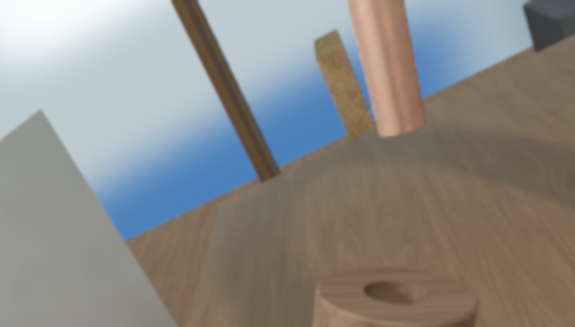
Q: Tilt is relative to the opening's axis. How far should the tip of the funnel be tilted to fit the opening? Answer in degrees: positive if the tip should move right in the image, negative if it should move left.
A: -18°

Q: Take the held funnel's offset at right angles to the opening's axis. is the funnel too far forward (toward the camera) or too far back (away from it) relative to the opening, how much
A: too far back, 3.0 mm

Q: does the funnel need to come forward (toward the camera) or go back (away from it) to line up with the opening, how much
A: forward, 3.0 mm

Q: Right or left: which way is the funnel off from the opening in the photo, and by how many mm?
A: Left, 1.4 mm

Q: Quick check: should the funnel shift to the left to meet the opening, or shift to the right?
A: It should shift to the right.

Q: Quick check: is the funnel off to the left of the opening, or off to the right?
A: It's off to the left.
